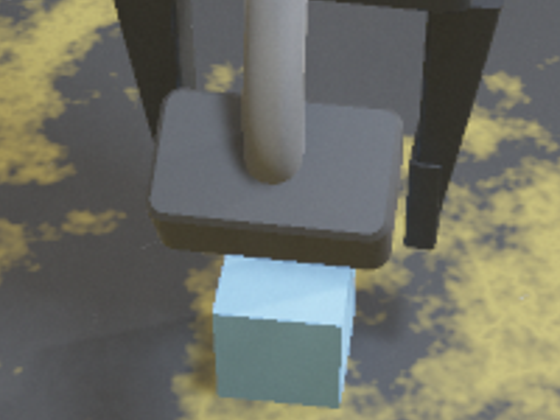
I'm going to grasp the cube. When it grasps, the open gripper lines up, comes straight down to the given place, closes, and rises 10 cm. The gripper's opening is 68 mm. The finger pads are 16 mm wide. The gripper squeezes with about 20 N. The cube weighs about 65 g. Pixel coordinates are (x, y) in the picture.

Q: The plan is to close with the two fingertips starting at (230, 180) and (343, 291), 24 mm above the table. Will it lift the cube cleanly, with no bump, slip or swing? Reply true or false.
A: false
